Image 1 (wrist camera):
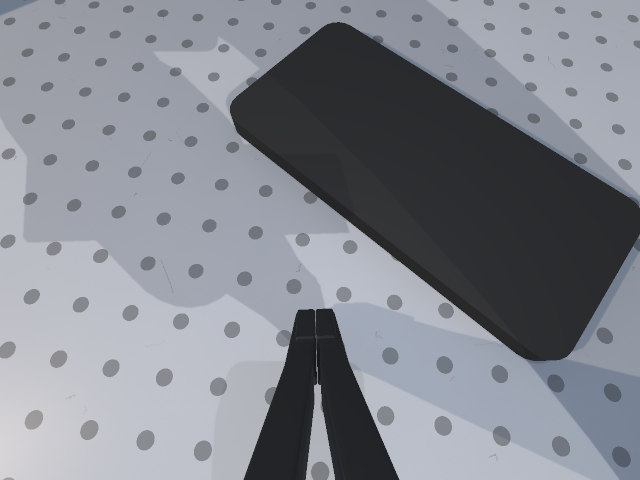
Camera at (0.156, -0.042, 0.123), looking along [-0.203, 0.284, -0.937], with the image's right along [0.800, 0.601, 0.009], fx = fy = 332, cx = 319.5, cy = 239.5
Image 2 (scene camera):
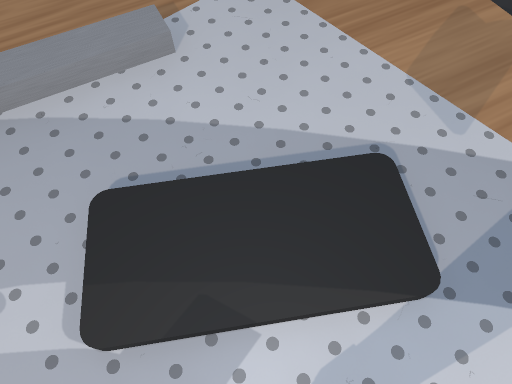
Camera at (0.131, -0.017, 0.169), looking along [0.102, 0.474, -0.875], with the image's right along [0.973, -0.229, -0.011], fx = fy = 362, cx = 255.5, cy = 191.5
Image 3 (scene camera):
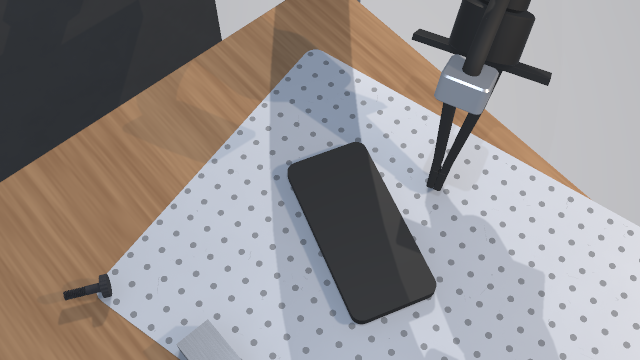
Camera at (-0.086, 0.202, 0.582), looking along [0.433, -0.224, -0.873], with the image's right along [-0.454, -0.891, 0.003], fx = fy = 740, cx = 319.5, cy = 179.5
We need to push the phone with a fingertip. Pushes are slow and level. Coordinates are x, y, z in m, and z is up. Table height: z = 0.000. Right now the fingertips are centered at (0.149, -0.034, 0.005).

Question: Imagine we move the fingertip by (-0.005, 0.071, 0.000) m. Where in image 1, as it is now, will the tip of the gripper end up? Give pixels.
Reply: (411, 178)

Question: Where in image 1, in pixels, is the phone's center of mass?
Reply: (420, 164)

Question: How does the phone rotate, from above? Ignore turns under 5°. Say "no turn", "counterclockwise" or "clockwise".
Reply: no turn

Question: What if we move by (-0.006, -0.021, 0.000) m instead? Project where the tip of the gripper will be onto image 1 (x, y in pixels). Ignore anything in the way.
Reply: (262, 369)

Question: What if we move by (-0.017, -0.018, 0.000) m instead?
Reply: (243, 342)
